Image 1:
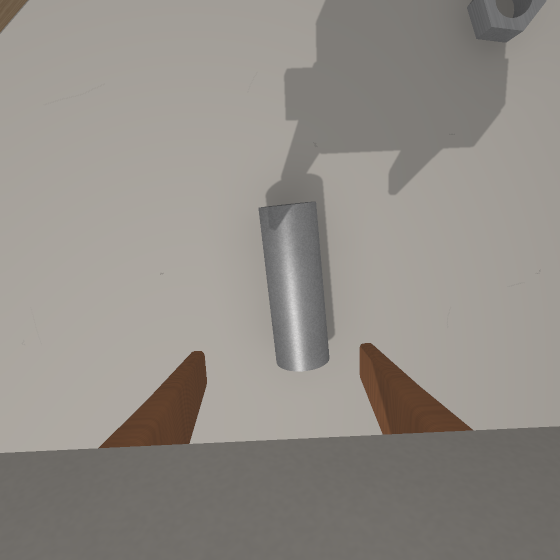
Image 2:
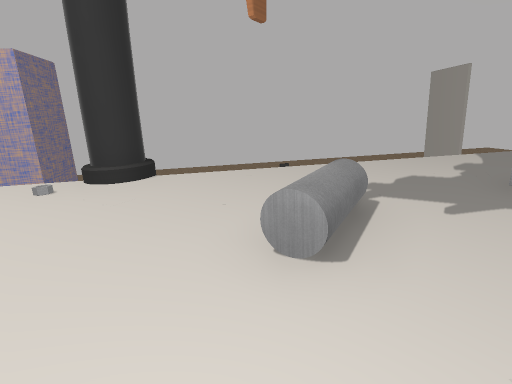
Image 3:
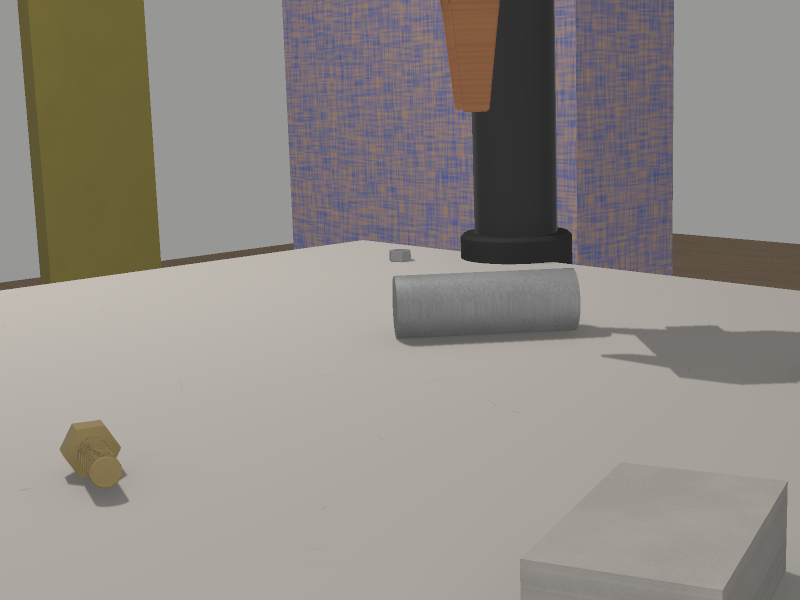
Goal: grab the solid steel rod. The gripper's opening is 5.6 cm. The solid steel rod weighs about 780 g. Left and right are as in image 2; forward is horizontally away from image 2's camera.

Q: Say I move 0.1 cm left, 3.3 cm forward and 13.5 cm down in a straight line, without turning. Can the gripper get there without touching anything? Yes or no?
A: No
